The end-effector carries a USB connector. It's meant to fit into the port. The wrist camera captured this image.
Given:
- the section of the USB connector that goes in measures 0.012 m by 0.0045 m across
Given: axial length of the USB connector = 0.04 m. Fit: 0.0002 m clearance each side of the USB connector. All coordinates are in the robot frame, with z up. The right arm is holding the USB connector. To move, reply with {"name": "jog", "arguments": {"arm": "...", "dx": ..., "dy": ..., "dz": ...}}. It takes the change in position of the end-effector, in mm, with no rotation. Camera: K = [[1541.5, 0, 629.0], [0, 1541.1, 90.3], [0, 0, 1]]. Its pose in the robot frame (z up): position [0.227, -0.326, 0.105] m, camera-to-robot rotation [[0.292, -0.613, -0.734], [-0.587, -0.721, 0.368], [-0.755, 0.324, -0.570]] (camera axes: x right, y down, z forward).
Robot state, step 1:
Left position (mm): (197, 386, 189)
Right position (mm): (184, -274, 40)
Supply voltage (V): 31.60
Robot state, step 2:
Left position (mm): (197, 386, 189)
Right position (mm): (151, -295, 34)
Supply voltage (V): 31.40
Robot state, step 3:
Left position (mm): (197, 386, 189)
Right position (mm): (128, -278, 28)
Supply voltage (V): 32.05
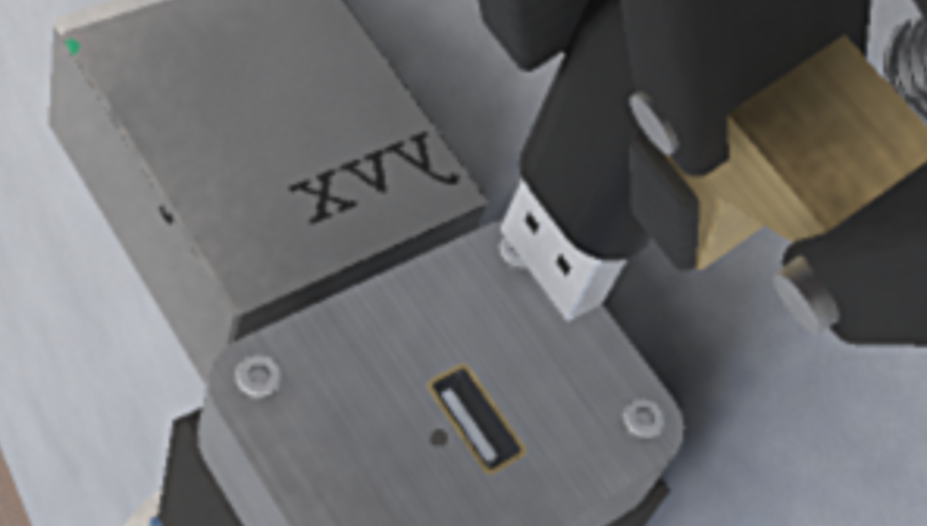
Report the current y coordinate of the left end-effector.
386
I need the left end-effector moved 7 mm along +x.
{"name": "jog", "arguments": {"arm": "left", "dx": 7, "dy": 0, "dz": 0}}
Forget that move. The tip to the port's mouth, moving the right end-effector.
{"name": "jog", "arguments": {"arm": "right", "dx": -33, "dy": 0, "dz": 0}}
